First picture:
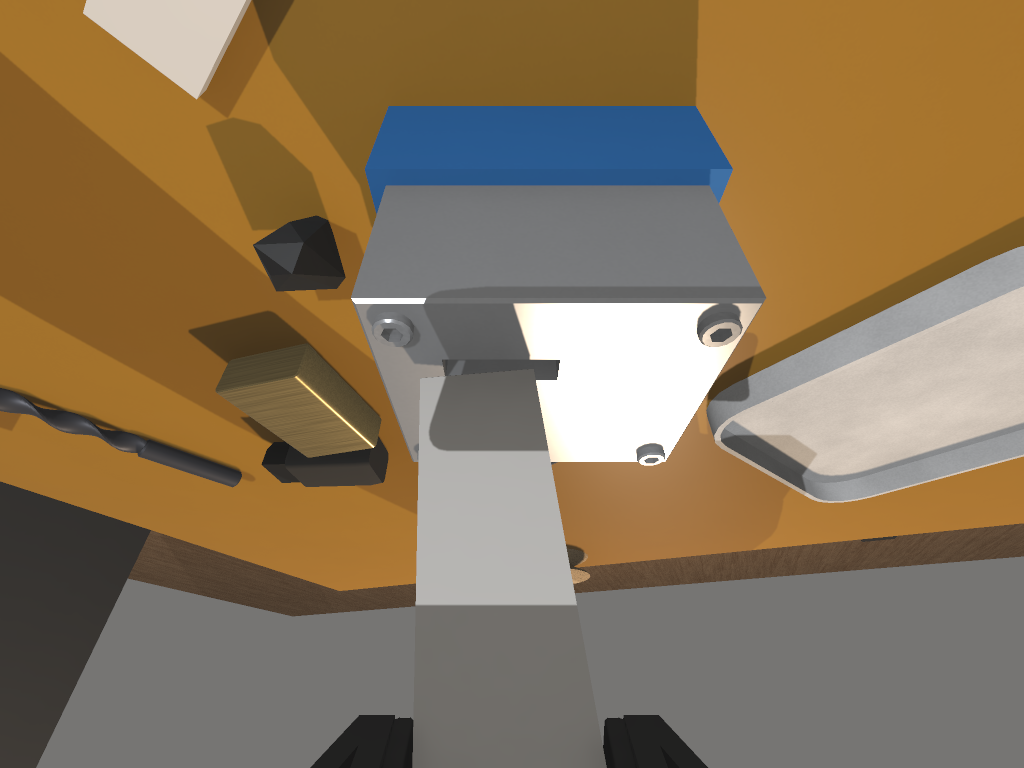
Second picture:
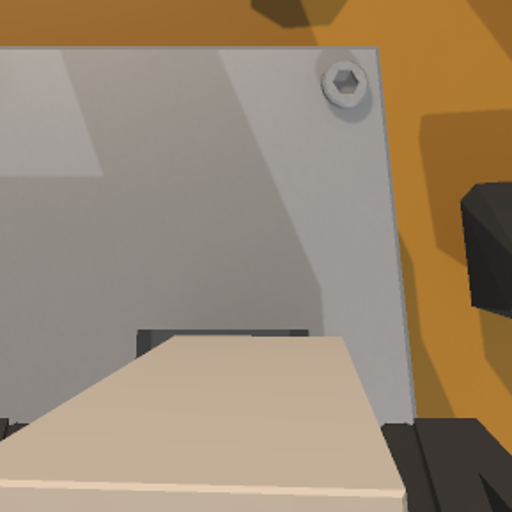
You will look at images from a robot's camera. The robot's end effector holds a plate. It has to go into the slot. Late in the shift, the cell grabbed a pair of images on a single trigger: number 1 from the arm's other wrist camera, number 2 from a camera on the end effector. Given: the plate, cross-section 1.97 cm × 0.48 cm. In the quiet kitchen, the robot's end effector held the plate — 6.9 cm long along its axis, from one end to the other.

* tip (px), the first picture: (478,381)
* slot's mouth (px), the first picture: (501,370)
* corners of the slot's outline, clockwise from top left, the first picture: (441,359), (560,359), (557,380), (445,380)
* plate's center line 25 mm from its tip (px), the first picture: (489,518)
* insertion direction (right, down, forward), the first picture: [0.00, -0.80, 0.60]
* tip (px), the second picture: (258,360)
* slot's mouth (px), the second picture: (223,359)
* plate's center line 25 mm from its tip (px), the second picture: (243,393)
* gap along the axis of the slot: 0.2 cm
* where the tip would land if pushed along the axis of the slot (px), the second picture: (257,358)
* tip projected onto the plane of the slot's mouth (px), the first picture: (478,370)

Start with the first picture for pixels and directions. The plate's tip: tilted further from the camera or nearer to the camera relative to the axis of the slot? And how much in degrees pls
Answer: 1.3° further

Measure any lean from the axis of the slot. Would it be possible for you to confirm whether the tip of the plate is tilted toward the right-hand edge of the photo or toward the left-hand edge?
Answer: It is tilted toward the left-hand edge.

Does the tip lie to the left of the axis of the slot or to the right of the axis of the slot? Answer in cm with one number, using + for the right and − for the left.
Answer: -0.4

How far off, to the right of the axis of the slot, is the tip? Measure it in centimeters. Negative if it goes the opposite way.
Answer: -0.4

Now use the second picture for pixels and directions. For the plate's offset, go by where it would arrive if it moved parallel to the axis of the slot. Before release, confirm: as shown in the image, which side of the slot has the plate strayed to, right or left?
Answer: Right

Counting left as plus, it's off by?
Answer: -4 mm

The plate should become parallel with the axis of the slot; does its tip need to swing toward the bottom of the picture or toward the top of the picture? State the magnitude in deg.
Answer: 1.0° down
